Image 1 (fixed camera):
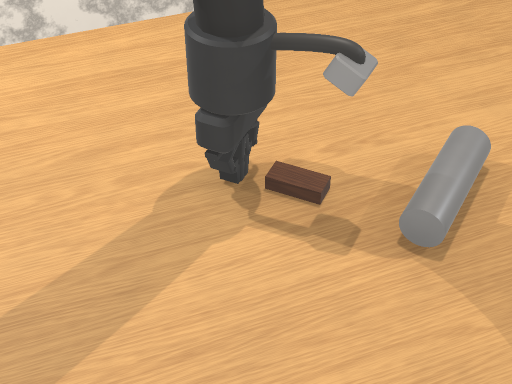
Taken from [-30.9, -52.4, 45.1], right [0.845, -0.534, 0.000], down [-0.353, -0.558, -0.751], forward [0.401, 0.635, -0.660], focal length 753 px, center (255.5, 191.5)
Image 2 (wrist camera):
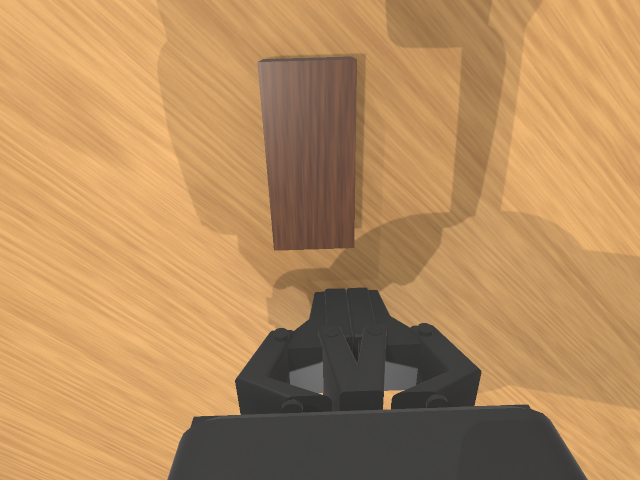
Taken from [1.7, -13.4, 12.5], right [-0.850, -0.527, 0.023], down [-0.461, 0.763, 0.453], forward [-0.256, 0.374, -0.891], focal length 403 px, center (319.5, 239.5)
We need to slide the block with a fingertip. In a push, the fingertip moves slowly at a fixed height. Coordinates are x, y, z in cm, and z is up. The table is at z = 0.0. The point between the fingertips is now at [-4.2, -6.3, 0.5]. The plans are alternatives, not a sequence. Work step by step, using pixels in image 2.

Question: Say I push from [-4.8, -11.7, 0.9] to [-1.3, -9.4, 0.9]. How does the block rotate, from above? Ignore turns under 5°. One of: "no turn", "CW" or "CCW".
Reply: Center of mass: [311, 158]
Path: [459, 208] to [325, 213]
Looking along the push, its line passes 1.7 cm left of the center of mass.
Pushing on the left turns it clockwise.
Answer: CW

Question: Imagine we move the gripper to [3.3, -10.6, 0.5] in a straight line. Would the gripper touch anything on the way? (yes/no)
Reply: Path of the gripper's tip: [346, 312] to [208, 94]
Height above the table: 0.5 cm to 0.5 cm
After 2.4 cm, a finger hits the block at [274, 248].
Answer: yes

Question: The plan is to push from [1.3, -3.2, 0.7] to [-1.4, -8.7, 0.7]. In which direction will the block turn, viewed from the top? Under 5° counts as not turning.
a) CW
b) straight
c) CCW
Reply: Center of mass: [311, 158]
Path: [170, 311] to [315, 228]
Looking along the push, its line passes 2.1 cm right of the center of mass.
Pushing on the right turns it counterclockwise.
Answer: c
